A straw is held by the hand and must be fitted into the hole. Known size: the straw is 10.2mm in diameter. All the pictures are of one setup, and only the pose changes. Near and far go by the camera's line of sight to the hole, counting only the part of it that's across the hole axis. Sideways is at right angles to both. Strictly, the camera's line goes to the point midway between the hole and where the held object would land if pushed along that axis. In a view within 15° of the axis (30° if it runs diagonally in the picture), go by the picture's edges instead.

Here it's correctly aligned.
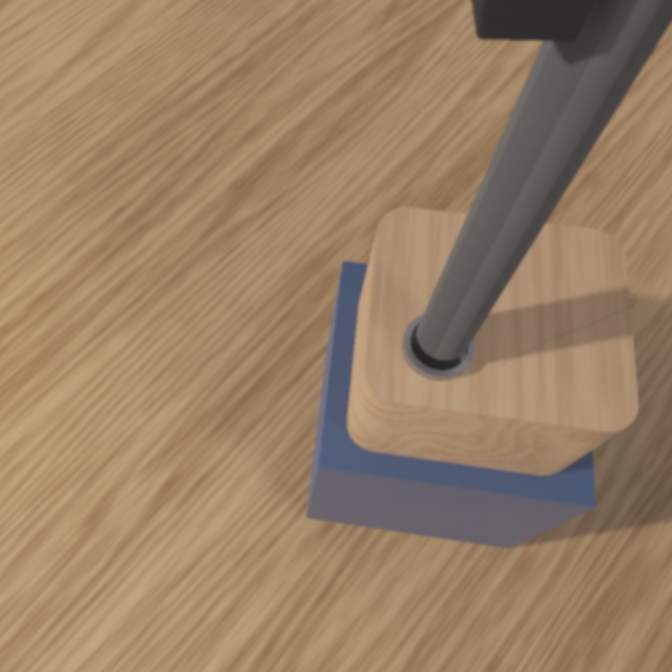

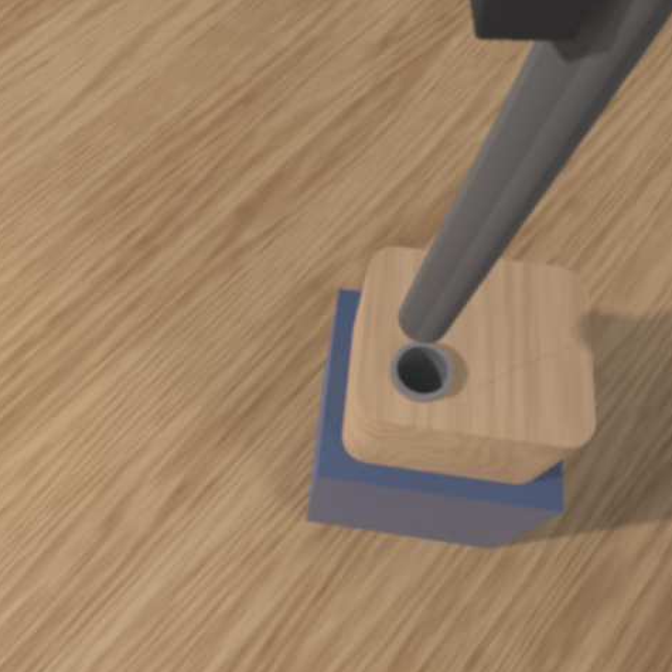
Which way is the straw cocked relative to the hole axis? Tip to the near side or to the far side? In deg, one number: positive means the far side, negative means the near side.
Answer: 1
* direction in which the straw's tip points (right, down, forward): [-0.03, 0.39, 0.92]
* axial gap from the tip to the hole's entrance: 24 mm

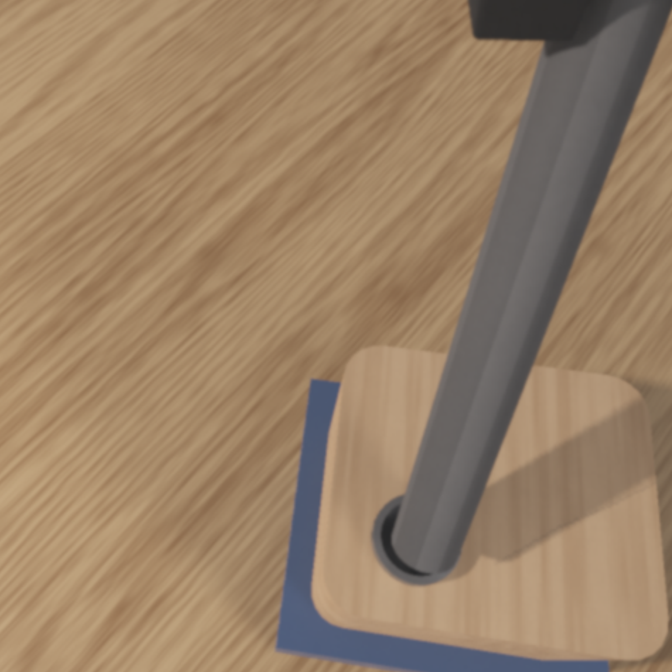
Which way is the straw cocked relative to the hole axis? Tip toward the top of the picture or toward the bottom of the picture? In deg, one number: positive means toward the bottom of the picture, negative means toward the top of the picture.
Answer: 32
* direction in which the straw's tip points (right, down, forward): [-0.11, 0.84, 0.53]
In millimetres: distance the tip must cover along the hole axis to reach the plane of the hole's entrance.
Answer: Can't tell exactly from nearly end-on: about 0 to 10 mm. A side view would help.

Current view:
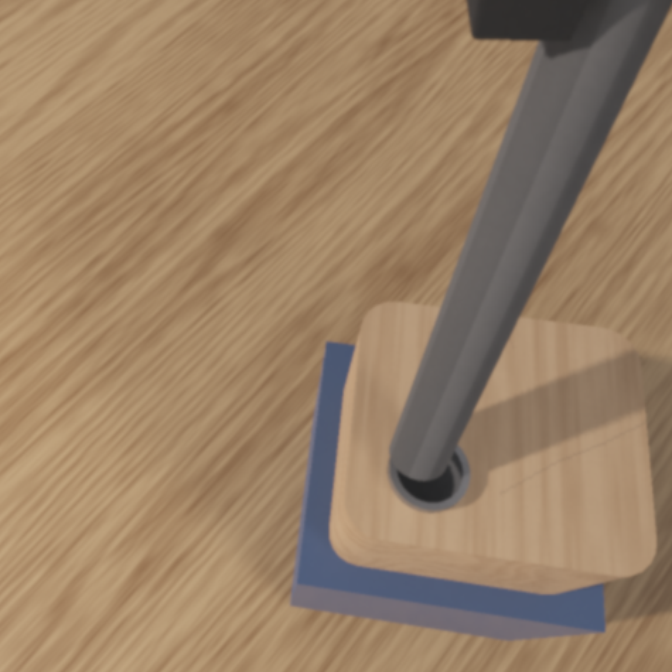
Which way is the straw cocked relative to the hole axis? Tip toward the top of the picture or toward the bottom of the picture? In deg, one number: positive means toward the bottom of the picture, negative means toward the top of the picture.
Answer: 18
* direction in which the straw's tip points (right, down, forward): [-0.08, 0.70, 0.71]
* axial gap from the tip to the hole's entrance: 2 mm

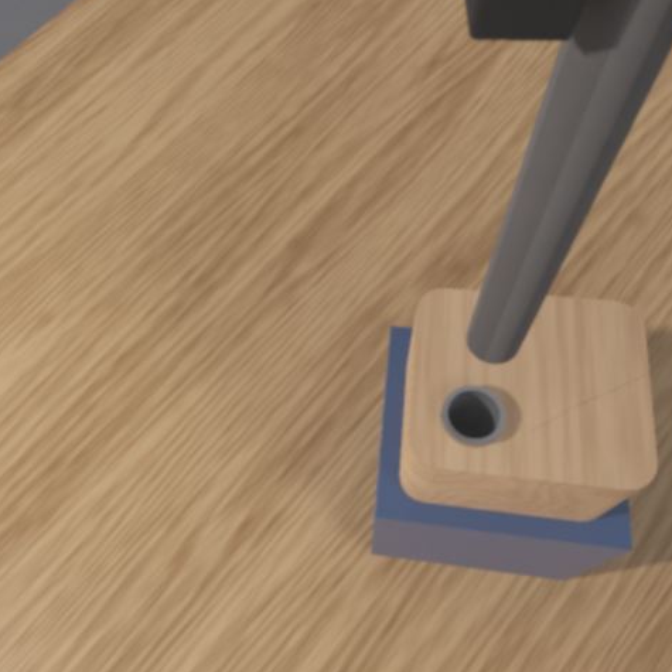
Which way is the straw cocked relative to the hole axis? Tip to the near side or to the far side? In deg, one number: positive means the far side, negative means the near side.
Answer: 0
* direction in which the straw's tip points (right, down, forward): [0.12, 0.44, 0.89]
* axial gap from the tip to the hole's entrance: 30 mm

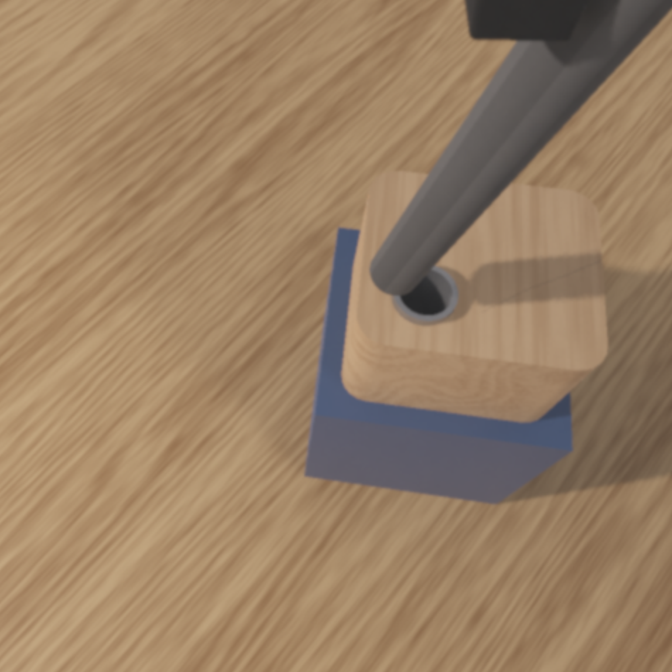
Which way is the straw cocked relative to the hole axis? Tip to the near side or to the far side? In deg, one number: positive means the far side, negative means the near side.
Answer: 7
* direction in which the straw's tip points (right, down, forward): [-0.09, 0.27, 0.96]
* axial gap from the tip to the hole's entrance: 11 mm

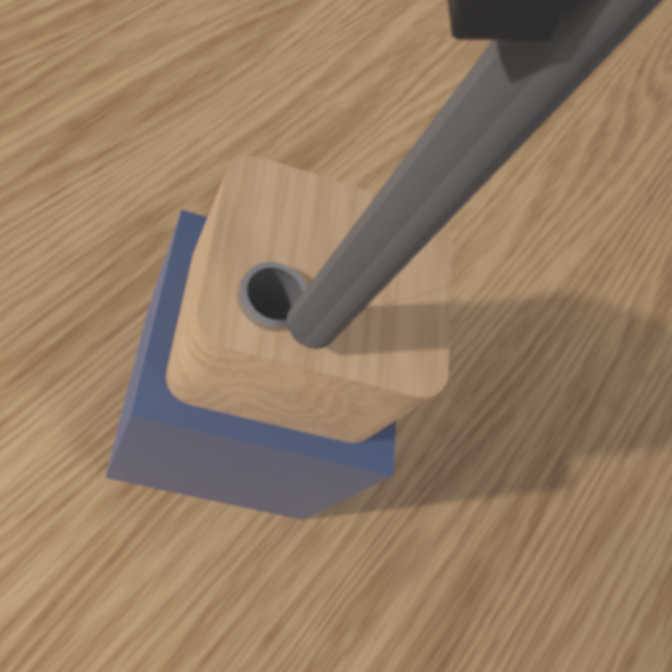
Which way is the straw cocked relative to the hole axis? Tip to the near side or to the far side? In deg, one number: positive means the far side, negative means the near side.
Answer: 0
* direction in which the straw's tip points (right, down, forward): [-0.28, 0.41, 0.87]
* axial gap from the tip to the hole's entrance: 2 mm

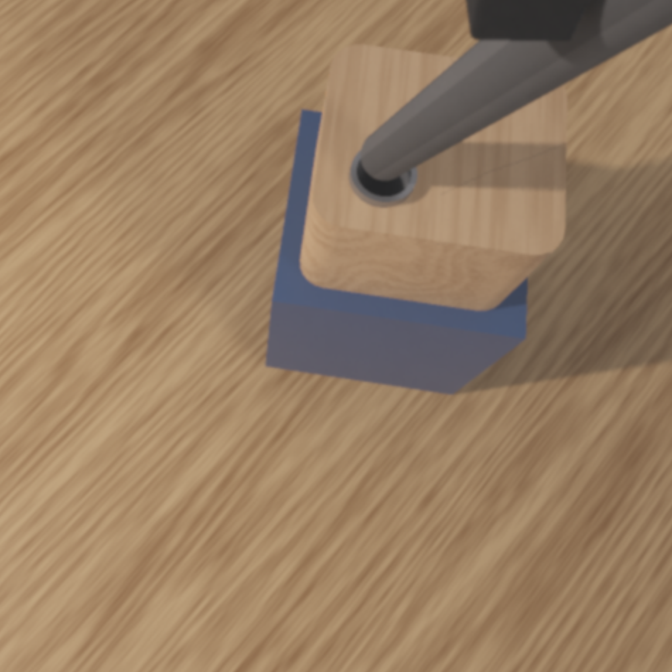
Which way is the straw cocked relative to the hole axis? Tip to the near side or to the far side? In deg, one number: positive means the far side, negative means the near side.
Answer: 17
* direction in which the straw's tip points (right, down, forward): [-0.11, -0.04, 0.99]
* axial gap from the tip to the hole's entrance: 4 mm
